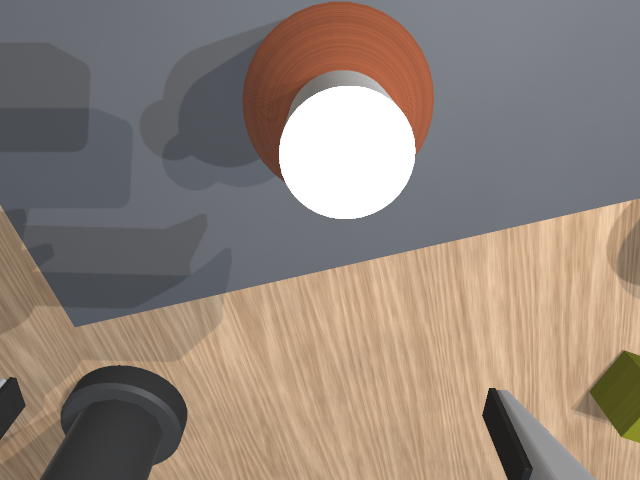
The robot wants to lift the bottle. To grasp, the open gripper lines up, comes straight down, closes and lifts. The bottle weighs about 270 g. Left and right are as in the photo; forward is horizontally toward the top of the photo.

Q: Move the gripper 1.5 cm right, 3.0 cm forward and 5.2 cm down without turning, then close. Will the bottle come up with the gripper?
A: Yes.

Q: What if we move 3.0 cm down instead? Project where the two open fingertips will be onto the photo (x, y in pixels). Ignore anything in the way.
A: [94, 298] and [444, 306]

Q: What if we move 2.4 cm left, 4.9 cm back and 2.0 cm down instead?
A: [26, 473] and [342, 479]
